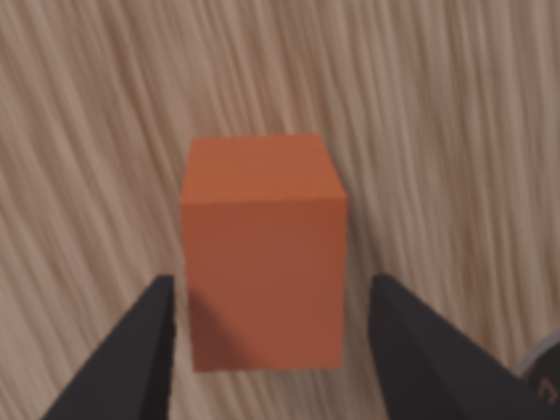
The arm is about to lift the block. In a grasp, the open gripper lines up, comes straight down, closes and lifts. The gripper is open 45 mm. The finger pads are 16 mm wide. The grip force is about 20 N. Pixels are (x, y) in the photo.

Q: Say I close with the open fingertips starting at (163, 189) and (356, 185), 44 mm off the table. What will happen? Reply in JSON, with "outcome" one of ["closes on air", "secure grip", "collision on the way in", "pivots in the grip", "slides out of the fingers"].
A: {"outcome": "secure grip"}
